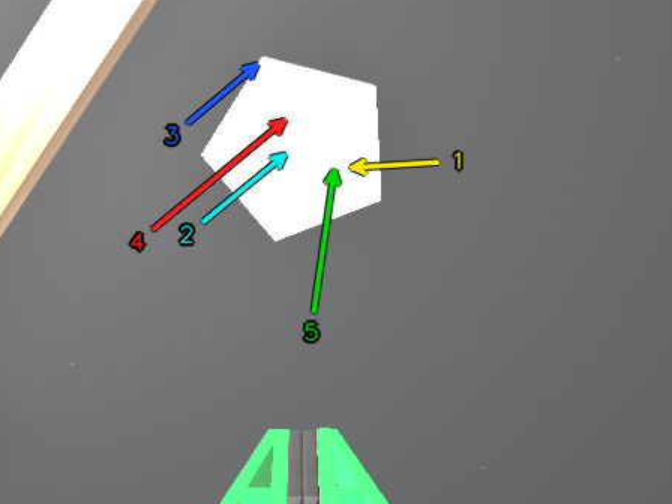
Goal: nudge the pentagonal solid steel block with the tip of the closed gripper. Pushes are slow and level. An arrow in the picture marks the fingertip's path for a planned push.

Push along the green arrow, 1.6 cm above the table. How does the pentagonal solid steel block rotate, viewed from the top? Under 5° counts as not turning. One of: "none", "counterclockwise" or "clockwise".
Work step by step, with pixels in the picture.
The push goes from (313, 311) to (334, 171).
In the picture, it goes mostly up.
The center of mass is at (299, 145).
The push's line passes right of the center of mass.
Pushing up, right of the center of mass, turns it counterclockwise.
Answer: counterclockwise
